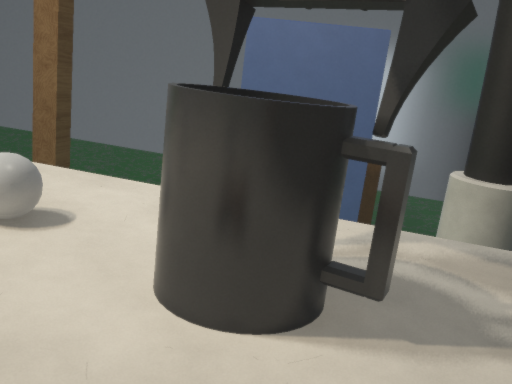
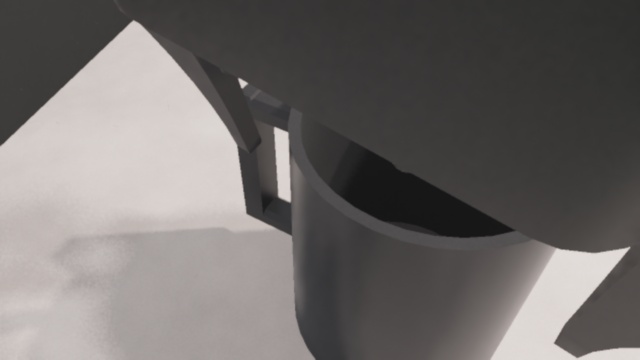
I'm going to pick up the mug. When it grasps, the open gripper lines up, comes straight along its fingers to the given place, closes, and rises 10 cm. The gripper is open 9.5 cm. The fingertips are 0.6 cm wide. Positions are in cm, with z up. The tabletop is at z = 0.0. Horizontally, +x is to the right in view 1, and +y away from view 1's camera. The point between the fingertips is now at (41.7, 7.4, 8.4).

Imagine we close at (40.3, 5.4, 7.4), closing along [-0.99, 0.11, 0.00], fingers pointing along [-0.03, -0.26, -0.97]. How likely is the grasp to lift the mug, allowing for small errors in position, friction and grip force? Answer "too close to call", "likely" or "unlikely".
likely
